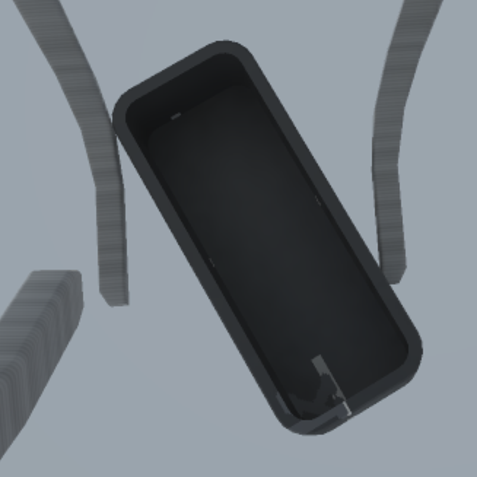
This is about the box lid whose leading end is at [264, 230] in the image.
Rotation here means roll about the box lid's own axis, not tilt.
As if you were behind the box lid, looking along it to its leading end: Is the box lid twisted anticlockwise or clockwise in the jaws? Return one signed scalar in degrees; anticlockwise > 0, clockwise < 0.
-26

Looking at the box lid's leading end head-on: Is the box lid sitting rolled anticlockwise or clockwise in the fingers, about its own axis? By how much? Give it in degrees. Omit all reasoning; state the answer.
Anticlockwise, 26°
